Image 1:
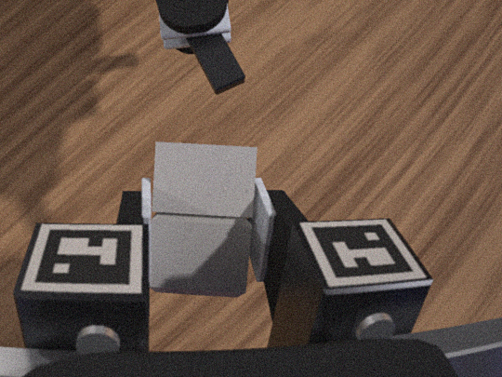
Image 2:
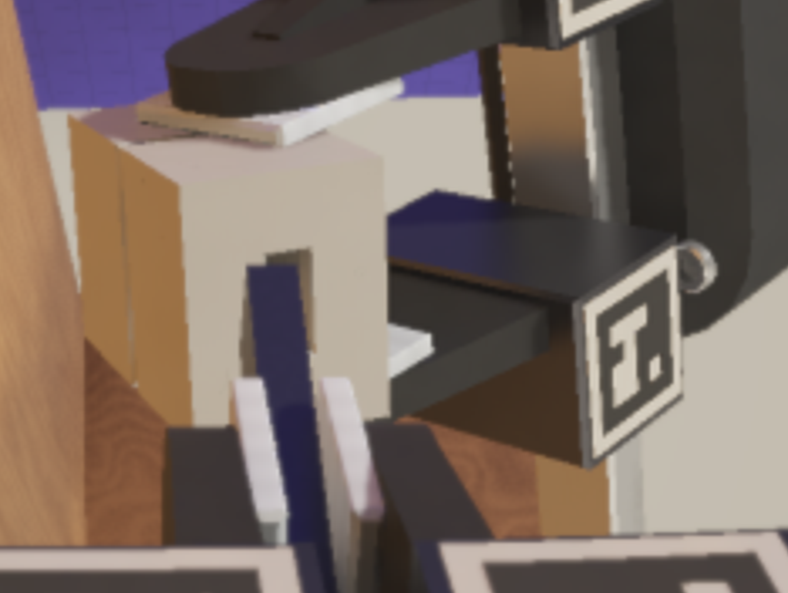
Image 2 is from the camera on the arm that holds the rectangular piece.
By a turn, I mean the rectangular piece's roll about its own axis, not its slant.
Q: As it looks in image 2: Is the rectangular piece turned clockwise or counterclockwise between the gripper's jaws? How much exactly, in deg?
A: 0°
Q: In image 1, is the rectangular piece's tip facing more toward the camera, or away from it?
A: Toward
